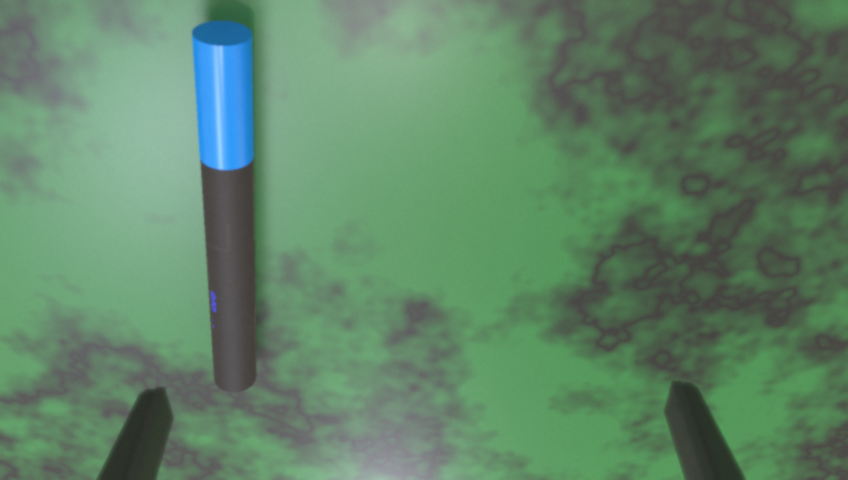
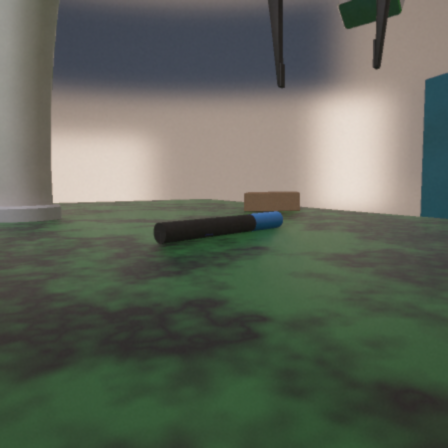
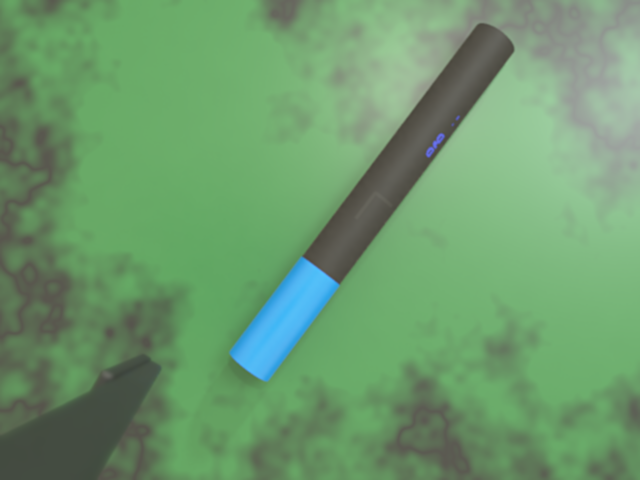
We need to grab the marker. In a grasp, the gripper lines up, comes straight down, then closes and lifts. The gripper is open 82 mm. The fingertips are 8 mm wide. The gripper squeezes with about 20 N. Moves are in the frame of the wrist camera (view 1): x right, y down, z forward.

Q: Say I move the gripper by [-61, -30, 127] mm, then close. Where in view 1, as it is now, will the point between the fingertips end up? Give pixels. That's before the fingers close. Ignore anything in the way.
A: [231, 227]

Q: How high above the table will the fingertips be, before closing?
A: 13 mm

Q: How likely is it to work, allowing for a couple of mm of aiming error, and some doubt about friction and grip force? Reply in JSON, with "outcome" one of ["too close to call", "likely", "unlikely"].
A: {"outcome": "too close to call"}

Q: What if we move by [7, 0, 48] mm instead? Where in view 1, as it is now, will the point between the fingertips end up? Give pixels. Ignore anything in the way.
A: [451, 356]

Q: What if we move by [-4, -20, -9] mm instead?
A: [391, 280]
